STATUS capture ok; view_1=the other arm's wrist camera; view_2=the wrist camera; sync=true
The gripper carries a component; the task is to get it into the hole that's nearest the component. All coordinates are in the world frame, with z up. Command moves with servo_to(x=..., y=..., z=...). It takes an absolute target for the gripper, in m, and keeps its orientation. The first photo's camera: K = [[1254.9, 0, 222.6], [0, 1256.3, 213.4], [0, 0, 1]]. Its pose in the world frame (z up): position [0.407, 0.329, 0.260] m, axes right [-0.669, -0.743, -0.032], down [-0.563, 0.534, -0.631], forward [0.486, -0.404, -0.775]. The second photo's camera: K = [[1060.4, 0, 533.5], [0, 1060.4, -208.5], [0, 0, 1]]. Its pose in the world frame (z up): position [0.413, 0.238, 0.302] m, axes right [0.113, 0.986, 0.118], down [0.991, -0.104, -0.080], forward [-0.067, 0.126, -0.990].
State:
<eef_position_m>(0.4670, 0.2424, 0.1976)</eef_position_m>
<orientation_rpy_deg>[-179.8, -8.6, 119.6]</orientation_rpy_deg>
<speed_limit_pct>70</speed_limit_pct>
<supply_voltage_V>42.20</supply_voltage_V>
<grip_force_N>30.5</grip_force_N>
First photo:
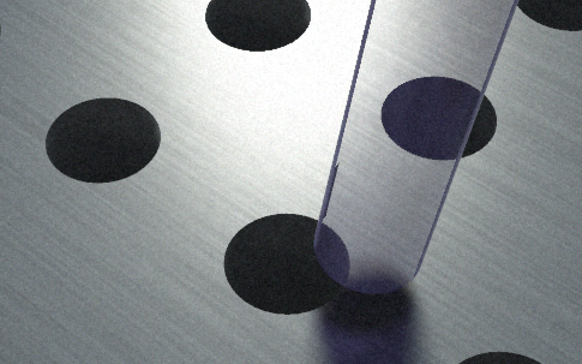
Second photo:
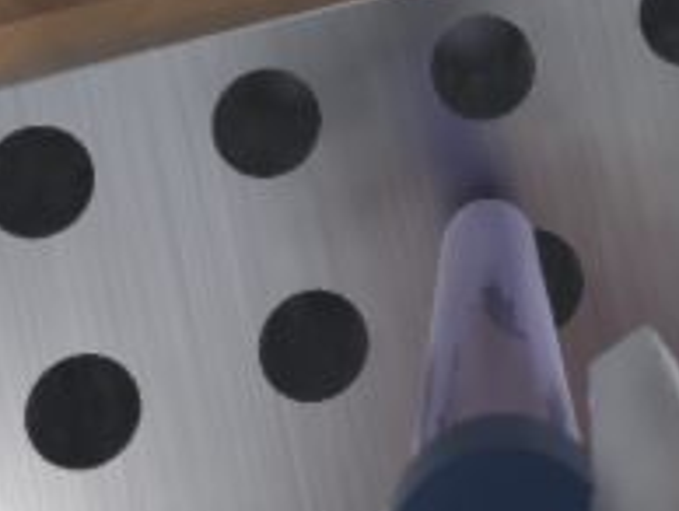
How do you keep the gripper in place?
servo_to(x=0.4670, y=0.2424, z=0.1976)
